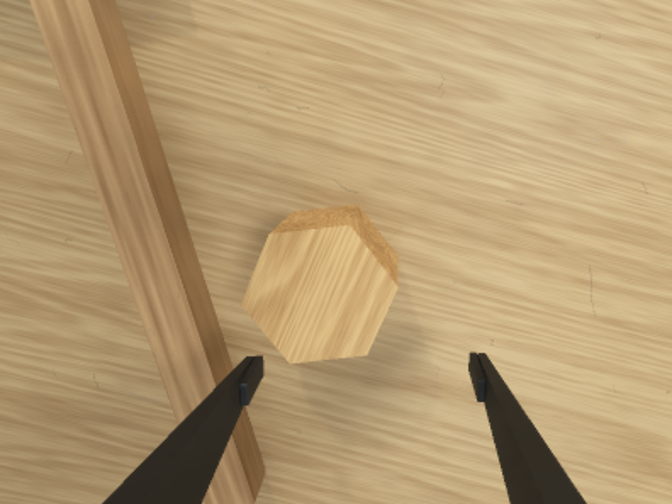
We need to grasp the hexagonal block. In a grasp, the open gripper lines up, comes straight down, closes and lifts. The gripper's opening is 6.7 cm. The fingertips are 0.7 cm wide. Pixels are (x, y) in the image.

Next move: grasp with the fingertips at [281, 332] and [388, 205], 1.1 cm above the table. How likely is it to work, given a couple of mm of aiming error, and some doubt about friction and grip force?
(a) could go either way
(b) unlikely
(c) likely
c
